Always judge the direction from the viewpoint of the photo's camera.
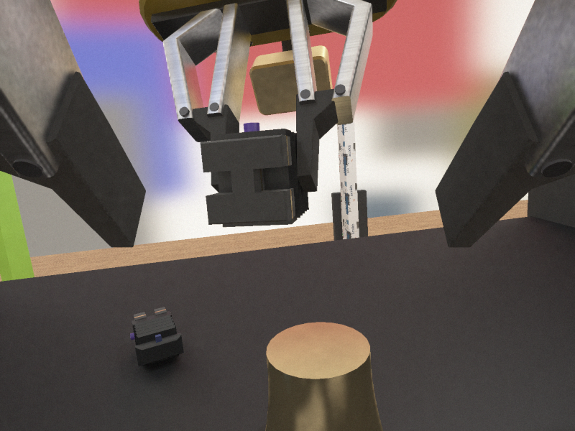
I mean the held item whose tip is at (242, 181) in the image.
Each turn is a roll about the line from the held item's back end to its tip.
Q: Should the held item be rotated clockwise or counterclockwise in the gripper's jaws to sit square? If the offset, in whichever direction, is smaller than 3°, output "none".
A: none
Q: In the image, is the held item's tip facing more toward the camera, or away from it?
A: Toward
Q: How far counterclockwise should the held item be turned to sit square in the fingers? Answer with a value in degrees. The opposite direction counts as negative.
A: 2
